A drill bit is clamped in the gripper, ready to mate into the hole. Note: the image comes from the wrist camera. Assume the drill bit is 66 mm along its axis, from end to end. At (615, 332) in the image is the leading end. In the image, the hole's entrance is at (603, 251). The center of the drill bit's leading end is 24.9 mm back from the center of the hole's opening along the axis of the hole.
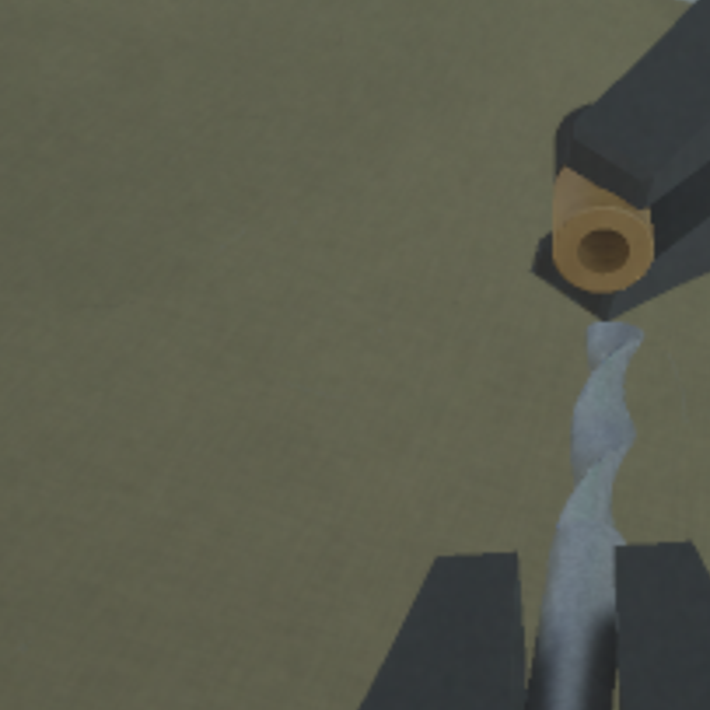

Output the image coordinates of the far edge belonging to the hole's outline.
(604, 273)
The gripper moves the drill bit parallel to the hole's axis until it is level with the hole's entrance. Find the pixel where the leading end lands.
(609, 230)
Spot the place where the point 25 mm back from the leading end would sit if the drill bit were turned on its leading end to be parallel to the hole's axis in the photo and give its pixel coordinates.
(624, 470)
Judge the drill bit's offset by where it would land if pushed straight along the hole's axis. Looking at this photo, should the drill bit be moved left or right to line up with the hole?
It should be moved left.
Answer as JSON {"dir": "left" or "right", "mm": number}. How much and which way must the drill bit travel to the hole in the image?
{"dir": "left", "mm": 1.1}
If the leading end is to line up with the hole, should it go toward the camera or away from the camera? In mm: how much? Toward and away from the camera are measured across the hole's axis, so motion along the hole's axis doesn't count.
3.6 mm away
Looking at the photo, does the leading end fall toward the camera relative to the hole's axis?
yes
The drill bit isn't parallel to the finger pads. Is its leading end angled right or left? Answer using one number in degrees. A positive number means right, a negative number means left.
6
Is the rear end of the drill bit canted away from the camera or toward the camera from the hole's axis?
toward
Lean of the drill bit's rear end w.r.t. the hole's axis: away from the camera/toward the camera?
toward
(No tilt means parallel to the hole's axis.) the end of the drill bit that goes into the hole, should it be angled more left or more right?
left
